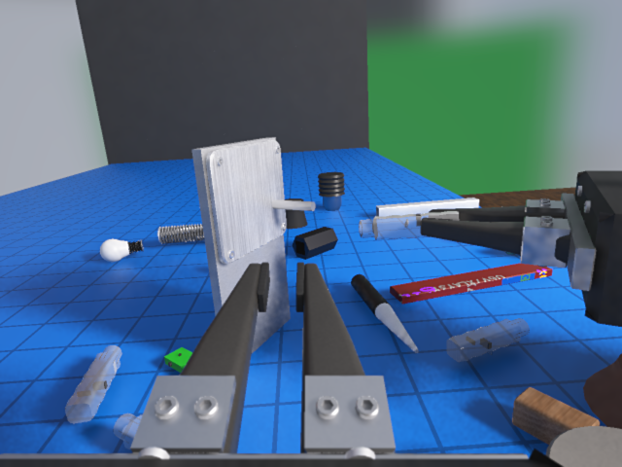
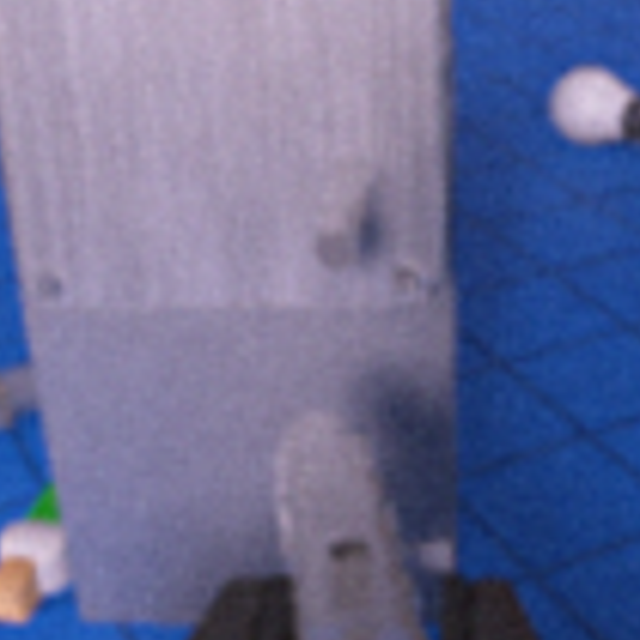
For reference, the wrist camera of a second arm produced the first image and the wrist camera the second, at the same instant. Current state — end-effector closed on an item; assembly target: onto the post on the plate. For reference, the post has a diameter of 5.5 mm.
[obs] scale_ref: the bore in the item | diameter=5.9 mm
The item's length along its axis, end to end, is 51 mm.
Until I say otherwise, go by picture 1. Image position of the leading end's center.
[360, 229]
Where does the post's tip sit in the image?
[313, 206]
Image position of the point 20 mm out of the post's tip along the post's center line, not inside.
[345, 208]
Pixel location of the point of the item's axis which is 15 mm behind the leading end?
[387, 227]
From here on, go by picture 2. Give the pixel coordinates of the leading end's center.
[322, 451]
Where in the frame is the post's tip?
[336, 251]
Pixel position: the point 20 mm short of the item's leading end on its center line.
[340, 541]
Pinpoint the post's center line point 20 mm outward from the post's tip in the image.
[322, 325]
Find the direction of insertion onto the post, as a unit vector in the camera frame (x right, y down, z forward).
[0.00, -0.55, 0.83]
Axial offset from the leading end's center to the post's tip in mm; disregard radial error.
29 mm
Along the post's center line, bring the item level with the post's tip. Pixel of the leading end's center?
[341, 330]
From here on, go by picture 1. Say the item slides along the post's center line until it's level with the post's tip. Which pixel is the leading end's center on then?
[314, 225]
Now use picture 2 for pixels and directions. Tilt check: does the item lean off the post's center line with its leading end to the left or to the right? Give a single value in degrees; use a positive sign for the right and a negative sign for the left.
-9
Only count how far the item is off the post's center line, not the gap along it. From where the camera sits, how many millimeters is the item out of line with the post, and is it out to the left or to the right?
2 mm, to the right
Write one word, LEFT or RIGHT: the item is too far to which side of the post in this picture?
RIGHT
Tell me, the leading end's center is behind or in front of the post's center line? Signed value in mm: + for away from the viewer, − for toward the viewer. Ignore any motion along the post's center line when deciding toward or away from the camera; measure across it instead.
11
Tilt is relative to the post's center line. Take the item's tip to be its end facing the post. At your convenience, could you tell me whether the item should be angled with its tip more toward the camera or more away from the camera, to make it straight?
Toward
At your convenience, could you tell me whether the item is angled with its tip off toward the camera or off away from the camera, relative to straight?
Away
